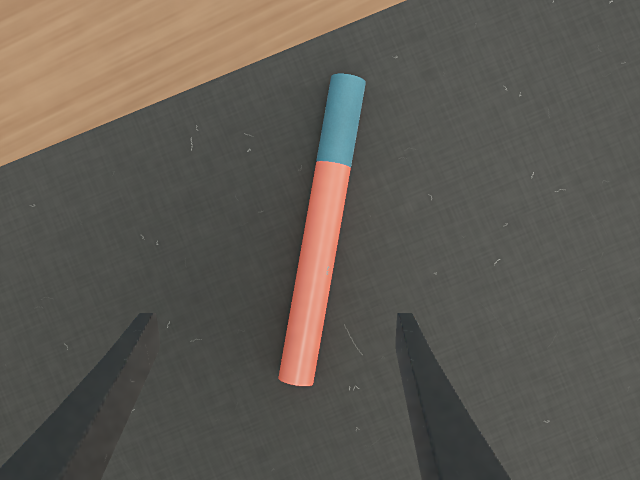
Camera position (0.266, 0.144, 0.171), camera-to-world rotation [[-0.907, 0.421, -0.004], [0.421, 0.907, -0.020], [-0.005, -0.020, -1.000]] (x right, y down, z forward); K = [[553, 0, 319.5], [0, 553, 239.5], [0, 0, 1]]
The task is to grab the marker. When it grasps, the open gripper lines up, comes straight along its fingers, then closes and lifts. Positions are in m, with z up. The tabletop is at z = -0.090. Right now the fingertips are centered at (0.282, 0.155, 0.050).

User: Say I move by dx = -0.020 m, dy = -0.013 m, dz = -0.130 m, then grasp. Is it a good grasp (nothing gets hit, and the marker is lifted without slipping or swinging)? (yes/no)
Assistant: yes

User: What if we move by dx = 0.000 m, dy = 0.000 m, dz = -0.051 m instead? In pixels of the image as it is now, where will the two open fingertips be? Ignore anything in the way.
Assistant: (207, 304) and (374, 304)
